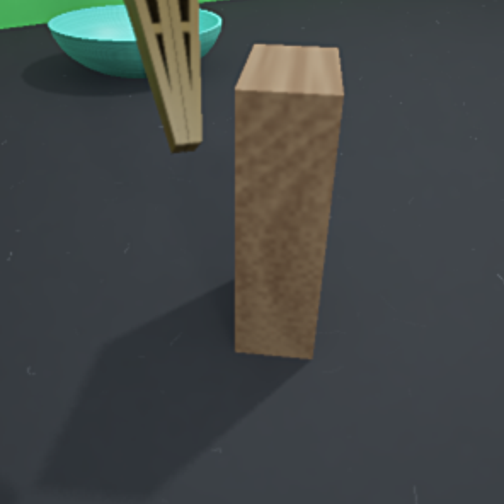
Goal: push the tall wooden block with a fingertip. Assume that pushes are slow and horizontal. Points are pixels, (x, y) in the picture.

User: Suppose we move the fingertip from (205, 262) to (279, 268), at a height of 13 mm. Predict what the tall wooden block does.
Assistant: It slides, and turns clockwise by about 30° (seen from above).
